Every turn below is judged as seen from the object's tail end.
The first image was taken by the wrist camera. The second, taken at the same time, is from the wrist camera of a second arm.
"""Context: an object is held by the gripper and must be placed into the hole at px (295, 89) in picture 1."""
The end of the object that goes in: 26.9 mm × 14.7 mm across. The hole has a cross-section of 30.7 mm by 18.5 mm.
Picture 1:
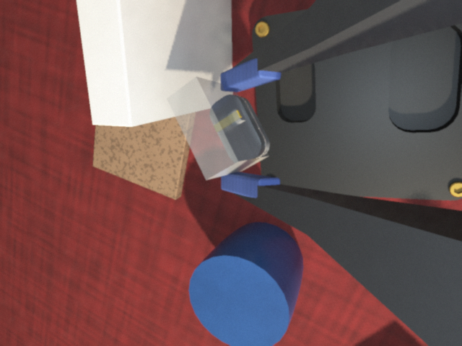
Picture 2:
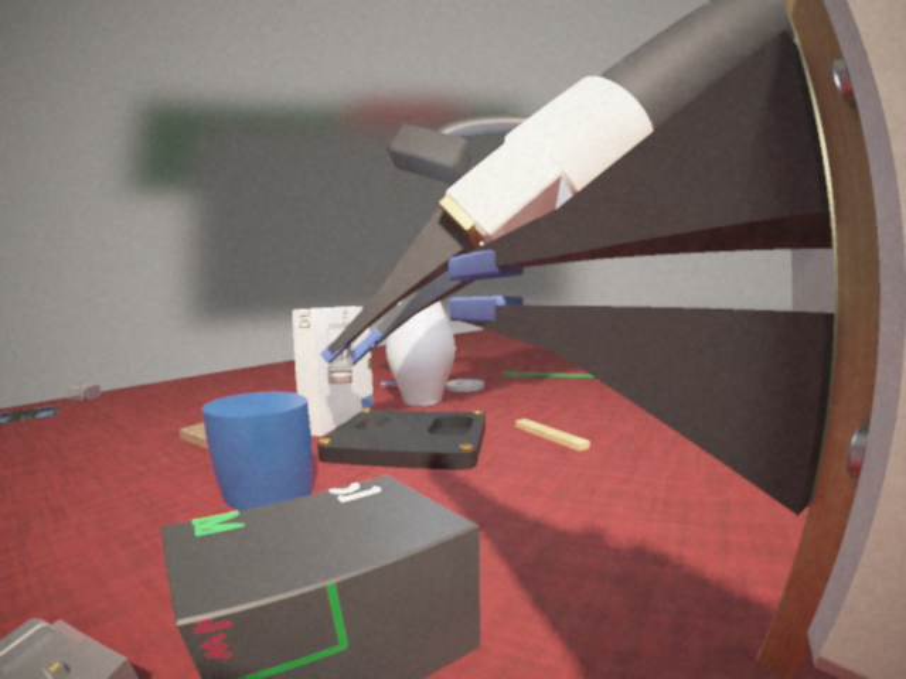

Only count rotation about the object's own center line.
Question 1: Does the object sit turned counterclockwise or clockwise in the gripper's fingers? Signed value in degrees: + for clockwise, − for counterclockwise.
-28
